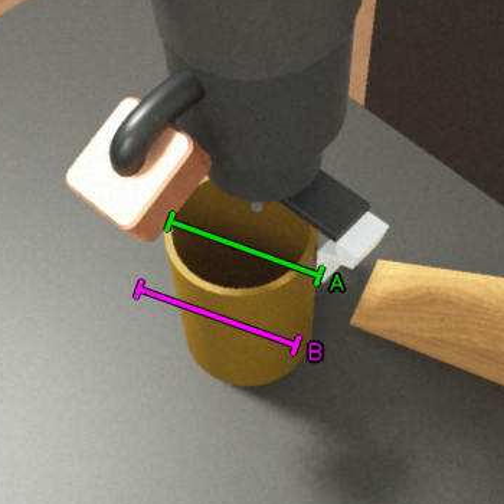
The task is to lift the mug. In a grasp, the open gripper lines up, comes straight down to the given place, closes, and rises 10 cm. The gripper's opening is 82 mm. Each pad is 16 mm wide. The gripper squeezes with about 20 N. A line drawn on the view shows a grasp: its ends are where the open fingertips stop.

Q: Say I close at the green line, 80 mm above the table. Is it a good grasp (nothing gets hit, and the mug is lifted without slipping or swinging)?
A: Yes.
